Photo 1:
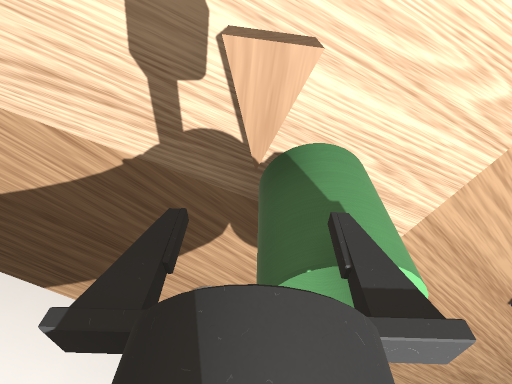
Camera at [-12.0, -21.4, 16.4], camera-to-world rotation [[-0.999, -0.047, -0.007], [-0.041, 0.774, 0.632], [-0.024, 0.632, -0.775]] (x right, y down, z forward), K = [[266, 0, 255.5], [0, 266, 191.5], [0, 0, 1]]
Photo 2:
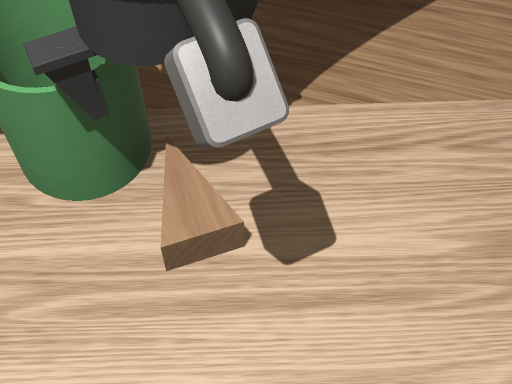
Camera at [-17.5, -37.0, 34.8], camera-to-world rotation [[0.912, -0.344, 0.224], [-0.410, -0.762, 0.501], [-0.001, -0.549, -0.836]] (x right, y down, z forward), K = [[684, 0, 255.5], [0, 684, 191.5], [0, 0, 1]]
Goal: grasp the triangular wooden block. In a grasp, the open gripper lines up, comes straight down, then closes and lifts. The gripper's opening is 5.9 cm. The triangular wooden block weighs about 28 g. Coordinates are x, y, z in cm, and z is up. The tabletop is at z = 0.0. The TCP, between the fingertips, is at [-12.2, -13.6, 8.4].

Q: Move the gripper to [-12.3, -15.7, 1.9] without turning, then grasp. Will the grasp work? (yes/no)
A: yes

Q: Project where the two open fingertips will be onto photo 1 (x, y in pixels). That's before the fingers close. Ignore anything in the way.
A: [209, 105] and [315, 107]
